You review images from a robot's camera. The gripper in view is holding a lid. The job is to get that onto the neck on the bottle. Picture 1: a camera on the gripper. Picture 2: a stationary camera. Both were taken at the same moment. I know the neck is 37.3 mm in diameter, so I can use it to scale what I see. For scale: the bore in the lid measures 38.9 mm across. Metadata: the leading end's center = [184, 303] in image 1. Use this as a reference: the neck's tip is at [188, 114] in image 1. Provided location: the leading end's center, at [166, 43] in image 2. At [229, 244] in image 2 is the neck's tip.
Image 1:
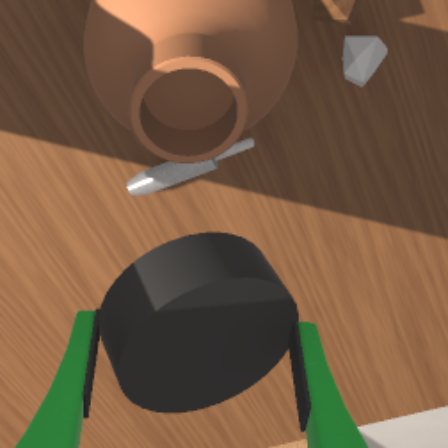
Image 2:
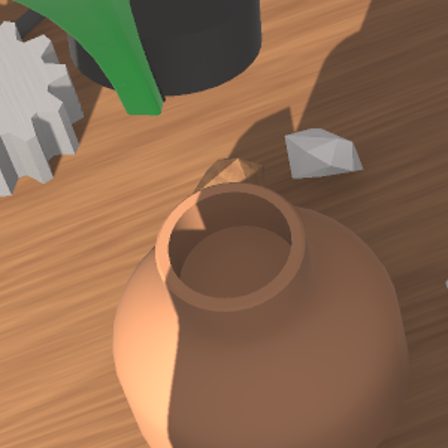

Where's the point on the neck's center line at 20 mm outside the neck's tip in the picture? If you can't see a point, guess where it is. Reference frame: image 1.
[187, 148]

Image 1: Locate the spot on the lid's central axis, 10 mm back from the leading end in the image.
[201, 334]

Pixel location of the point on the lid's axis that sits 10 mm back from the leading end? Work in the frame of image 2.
[162, 4]

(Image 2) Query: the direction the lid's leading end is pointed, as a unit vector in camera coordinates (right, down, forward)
[-0.04, 0.75, 0.66]

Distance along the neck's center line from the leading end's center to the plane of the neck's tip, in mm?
86 mm

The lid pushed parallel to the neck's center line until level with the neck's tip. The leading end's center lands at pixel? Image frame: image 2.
[228, 244]

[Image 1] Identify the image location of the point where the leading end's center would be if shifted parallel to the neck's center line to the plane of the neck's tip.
[188, 113]

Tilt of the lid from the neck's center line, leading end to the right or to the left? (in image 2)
left

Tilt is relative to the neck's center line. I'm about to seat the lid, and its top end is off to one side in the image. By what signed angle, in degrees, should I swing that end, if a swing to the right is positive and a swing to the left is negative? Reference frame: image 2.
-10°

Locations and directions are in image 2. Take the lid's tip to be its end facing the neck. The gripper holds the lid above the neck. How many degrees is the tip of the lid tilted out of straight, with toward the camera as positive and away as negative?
+20°

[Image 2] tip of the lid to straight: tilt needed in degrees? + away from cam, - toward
+20°

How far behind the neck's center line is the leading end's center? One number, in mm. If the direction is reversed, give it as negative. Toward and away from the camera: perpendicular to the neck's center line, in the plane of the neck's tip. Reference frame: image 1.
0
